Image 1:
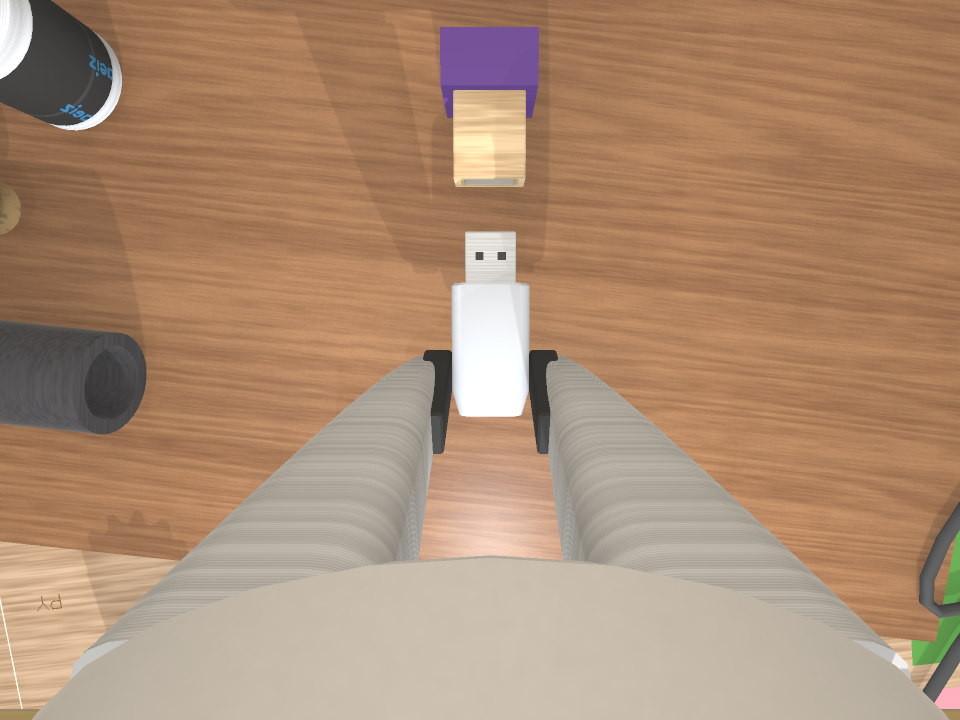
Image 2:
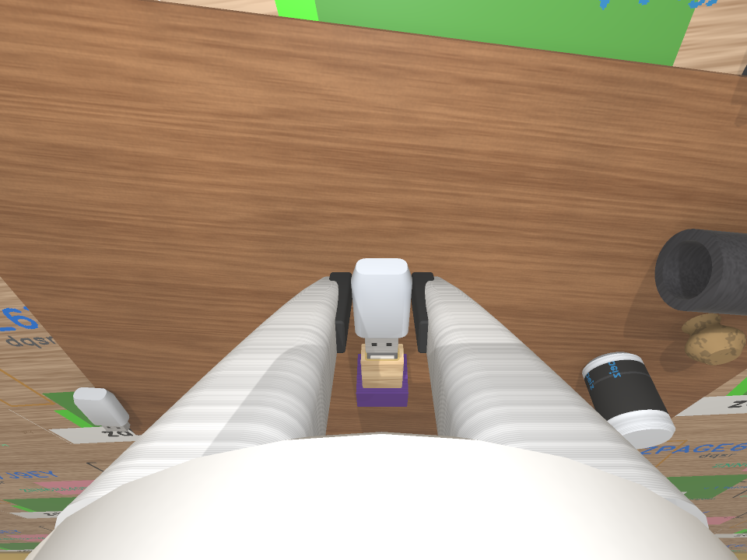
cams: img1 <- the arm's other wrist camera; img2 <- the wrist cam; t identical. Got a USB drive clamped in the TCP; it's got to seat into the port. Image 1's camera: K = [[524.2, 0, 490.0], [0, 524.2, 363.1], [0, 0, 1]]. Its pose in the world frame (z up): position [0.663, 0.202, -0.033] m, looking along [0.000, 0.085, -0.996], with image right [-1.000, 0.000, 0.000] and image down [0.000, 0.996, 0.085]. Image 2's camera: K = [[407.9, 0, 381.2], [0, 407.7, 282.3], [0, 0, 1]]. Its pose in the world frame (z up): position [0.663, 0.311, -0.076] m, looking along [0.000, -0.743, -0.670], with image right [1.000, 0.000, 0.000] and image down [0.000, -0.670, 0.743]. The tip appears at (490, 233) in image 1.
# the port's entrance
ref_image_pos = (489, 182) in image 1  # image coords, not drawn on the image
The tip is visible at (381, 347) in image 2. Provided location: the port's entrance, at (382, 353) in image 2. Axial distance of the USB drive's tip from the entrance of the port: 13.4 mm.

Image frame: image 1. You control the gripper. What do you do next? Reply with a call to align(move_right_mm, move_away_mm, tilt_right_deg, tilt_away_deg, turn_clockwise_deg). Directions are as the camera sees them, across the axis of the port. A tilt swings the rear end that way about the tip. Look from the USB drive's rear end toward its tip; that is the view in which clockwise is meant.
align(-0.2, 5.8, 0, 0, 0)
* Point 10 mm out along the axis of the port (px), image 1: (489, 223)
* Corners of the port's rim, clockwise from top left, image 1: (463, 179), (515, 179), (514, 184), (464, 184)
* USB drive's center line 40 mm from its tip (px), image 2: (381, 275)
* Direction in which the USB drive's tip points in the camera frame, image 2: [0.00, 0.67, 0.74]
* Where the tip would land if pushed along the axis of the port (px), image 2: (381, 366)
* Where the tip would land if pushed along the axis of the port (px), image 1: (490, 175)
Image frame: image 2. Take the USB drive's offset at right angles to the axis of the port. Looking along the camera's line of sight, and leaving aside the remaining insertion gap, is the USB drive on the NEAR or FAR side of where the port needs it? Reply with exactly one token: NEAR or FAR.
NEAR
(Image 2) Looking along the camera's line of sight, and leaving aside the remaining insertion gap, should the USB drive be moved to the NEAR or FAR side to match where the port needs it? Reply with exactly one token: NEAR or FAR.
FAR
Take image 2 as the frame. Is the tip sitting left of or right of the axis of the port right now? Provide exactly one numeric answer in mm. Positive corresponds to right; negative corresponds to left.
-0.2
